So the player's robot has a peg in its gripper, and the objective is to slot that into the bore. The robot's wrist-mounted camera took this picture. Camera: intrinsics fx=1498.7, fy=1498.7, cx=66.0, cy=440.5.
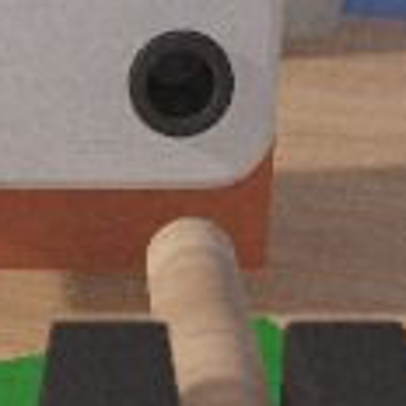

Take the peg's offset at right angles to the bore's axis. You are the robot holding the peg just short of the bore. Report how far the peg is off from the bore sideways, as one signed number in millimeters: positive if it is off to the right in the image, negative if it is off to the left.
-3.2 mm

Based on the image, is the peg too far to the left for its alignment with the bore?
Yes

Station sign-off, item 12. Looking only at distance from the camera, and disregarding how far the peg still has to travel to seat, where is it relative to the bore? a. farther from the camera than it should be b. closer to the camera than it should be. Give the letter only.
a

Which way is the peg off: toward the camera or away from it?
Away from the camera, 1.8 mm.
